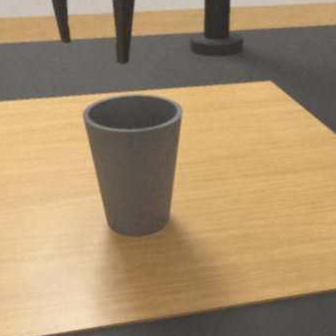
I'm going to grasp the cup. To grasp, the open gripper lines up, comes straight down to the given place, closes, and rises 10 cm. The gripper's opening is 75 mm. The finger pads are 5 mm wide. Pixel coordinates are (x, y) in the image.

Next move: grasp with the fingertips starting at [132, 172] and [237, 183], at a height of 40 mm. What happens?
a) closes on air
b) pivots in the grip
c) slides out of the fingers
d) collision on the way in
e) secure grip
e
